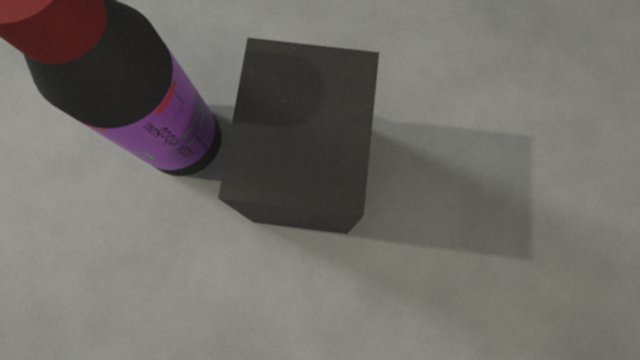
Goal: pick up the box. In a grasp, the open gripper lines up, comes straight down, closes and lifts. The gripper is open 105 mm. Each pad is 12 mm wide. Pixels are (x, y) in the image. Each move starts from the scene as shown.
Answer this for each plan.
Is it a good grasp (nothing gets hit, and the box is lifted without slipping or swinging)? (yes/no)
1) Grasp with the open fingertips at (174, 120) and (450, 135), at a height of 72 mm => no
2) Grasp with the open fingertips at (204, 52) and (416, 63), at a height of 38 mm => no
